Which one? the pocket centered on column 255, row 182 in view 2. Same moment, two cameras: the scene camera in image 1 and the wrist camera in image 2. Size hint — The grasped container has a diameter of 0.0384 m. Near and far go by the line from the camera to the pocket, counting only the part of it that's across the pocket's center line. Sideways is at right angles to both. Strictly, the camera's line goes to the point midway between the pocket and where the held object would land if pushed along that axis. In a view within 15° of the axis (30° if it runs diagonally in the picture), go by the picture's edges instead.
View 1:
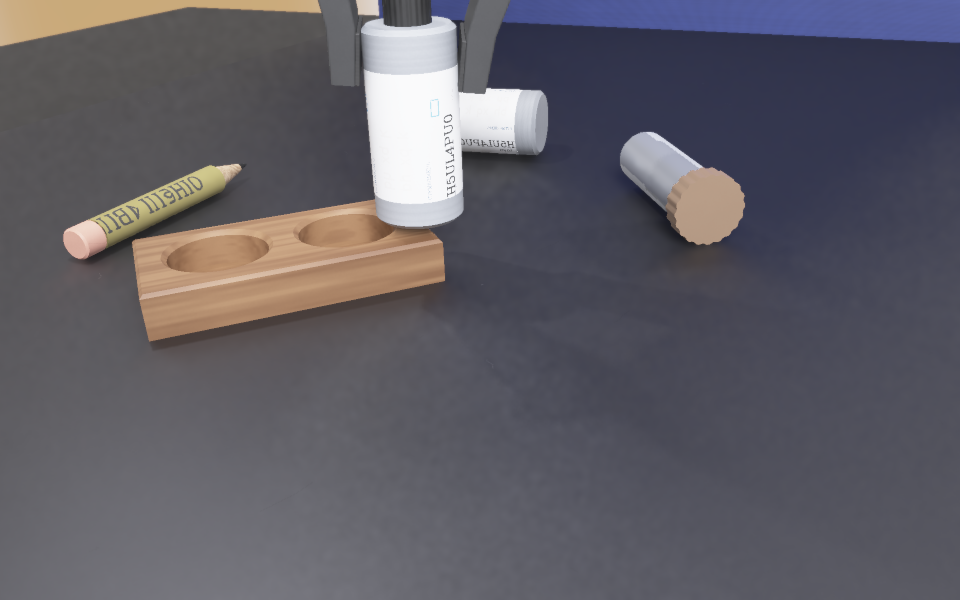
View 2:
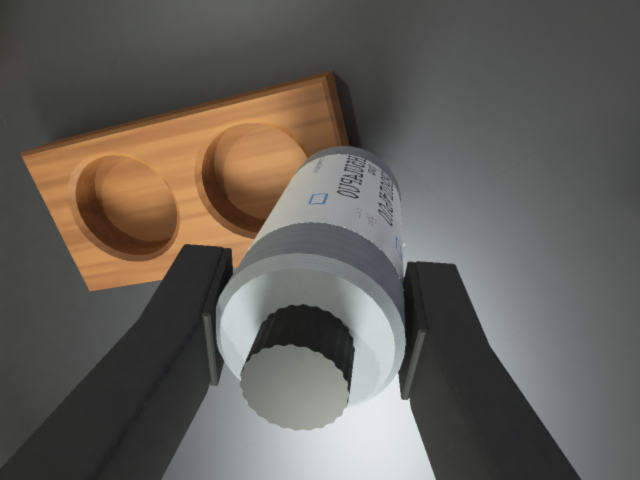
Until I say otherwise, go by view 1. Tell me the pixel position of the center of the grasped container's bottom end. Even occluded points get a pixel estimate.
x=420, y=214

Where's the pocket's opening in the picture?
x=345, y=226

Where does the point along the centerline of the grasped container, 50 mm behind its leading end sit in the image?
x=412, y=101

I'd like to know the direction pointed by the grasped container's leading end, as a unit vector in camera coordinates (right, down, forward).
[0.03, 0.89, 0.45]

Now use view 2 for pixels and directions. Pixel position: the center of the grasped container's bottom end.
x=344, y=199

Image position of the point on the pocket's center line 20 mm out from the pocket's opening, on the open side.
x=238, y=201

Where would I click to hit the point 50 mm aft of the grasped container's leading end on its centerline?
x=326, y=268

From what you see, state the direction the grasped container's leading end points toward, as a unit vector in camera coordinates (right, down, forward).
[0.14, -0.43, 0.89]

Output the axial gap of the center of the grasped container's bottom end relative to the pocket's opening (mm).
4 mm

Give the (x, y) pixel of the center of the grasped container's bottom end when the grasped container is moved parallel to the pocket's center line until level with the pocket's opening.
x=346, y=194

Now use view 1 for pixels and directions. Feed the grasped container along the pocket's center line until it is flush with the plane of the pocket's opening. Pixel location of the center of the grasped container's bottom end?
x=420, y=223

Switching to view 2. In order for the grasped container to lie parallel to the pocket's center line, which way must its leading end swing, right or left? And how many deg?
0°

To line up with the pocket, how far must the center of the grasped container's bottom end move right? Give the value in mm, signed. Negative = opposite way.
-30
